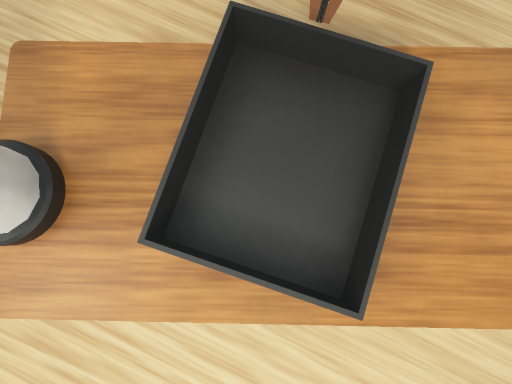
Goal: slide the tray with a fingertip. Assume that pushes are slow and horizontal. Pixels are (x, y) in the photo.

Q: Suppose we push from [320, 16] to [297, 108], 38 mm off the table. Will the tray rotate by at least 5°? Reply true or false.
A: false
